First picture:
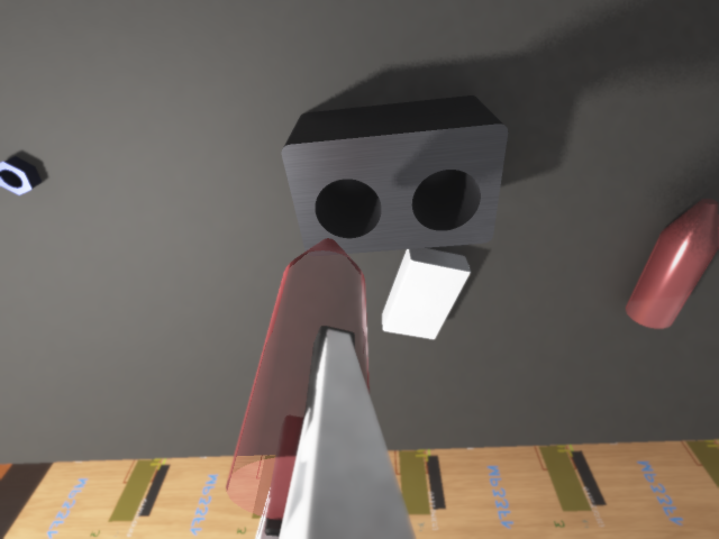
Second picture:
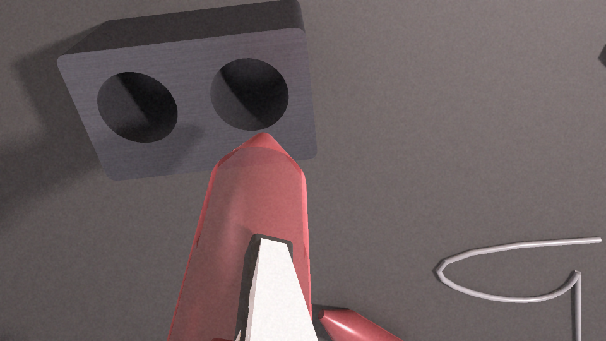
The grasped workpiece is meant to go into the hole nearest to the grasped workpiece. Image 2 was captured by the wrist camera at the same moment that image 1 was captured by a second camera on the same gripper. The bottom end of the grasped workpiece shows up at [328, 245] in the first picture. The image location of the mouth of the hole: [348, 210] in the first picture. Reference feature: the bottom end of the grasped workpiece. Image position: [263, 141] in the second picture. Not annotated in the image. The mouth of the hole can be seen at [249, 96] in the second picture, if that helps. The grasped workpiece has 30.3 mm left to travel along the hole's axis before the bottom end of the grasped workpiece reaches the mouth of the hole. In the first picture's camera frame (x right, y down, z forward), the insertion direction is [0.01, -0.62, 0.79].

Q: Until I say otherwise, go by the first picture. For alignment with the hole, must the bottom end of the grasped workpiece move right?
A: Yes

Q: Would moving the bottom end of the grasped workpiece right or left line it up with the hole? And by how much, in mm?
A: Right, 6.1 mm

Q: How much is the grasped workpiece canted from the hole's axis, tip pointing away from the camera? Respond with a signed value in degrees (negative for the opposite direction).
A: +2.4

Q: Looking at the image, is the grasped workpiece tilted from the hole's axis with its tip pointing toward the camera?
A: No

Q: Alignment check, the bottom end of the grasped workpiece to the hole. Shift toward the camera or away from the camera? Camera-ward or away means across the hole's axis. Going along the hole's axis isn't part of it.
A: Away
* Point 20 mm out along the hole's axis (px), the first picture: [346, 235]
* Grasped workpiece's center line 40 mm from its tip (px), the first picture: [319, 323]
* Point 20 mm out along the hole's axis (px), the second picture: [246, 121]
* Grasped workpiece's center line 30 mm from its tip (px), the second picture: [256, 203]
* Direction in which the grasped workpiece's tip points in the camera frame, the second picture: [-0.02, -0.59, 0.81]
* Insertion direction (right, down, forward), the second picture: [-0.05, -0.56, 0.83]
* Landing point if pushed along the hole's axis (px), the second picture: [265, 100]
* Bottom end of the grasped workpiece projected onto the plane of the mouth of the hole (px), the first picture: [334, 206]
